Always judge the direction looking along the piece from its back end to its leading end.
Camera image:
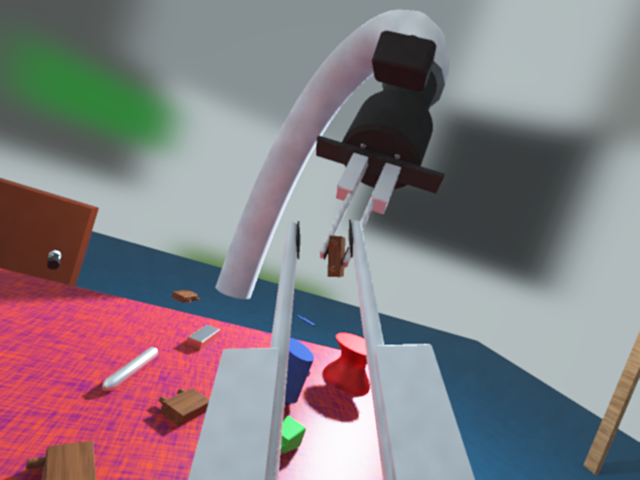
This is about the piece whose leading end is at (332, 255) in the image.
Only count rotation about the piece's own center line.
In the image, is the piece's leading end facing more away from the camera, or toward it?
toward
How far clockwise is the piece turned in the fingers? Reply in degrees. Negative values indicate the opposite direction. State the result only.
18
